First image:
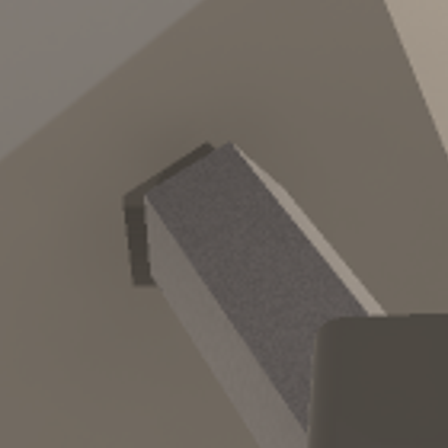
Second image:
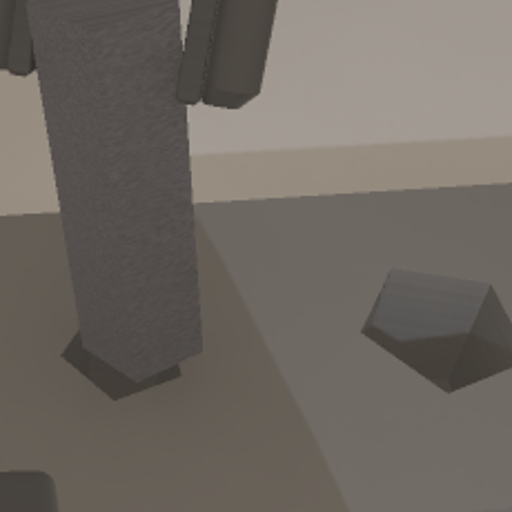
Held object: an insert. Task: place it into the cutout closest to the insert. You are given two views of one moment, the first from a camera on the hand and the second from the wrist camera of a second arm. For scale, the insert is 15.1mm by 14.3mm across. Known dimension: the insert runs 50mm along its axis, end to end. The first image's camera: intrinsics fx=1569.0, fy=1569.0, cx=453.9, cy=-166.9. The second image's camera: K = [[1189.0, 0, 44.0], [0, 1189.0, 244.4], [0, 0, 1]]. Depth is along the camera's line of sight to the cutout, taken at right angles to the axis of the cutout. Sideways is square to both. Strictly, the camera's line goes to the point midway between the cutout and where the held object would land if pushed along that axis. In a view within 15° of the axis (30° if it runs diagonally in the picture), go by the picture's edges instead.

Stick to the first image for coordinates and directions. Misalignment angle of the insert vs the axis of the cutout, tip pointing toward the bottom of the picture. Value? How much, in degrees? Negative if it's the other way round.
-7

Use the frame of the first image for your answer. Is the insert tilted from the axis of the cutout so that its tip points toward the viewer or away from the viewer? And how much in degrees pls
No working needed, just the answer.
toward, 7°

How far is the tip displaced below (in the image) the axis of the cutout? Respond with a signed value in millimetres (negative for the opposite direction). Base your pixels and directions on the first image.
-1.7
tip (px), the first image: (210, 213)
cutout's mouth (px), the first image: (191, 221)
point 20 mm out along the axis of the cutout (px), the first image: (278, 305)
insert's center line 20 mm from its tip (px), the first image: (298, 335)
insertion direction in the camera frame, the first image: [-0.53, -0.17, 0.83]
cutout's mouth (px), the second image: (123, 350)
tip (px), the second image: (144, 335)
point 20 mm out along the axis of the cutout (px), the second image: (137, 242)
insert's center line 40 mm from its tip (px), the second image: (114, 71)
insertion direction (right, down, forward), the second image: [-0.03, 0.70, 0.71]
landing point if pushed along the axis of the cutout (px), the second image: (141, 356)
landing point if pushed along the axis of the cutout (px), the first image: (193, 198)

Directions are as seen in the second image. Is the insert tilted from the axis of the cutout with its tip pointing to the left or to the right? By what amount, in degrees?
right, 10°

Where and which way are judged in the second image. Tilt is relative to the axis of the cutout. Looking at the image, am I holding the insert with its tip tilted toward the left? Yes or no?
No
